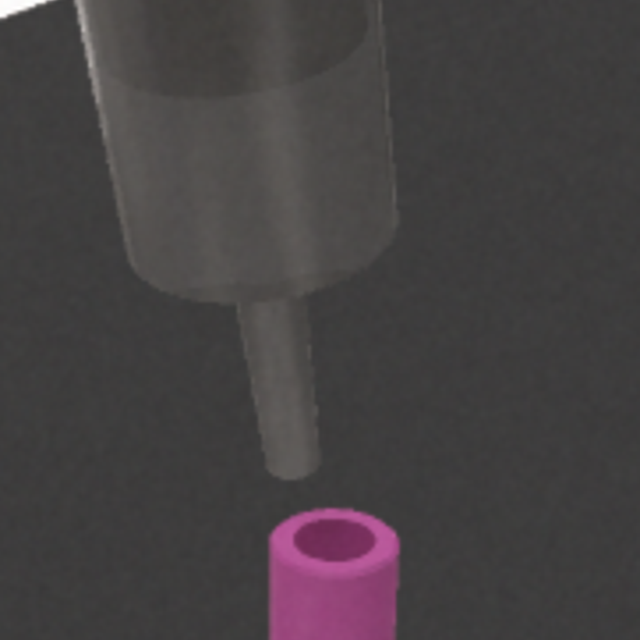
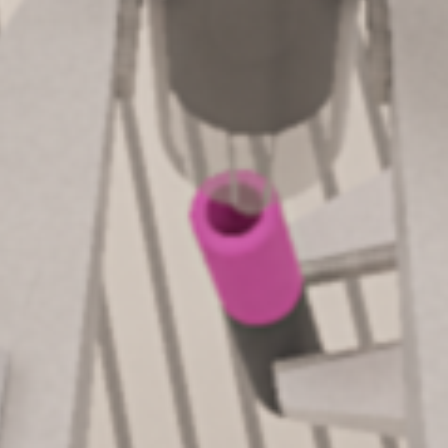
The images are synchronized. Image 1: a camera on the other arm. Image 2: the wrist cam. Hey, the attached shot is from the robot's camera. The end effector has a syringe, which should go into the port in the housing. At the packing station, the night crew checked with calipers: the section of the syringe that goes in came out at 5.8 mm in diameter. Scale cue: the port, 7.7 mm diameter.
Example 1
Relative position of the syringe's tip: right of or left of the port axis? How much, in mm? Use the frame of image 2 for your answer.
Right, 2 mm
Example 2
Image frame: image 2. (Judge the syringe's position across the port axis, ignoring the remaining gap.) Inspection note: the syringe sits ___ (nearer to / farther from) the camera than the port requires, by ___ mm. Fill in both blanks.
Nearer to, 4 mm
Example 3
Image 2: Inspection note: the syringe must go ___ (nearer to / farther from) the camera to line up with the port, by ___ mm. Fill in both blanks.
Farther from, 4 mm
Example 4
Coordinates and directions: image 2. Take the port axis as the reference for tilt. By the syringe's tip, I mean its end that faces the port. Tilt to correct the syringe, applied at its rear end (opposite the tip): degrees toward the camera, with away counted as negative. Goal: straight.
-8°
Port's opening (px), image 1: (334, 539)
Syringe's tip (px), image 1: (293, 463)
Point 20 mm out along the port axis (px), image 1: (339, 337)
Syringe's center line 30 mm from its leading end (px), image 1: (248, 139)
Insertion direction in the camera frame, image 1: [-0.02, 0.83, 0.55]
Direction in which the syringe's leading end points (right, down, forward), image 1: [0.10, 0.74, 0.66]
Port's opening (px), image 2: (234, 209)
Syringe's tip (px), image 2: (250, 195)
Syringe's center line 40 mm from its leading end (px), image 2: (252, 40)
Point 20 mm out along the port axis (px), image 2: (207, 129)
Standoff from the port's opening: 9 mm
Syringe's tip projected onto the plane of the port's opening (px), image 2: (262, 231)
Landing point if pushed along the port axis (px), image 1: (292, 556)
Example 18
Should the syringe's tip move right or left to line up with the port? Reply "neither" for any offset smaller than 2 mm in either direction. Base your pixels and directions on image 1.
Right
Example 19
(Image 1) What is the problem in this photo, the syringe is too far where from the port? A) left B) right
A
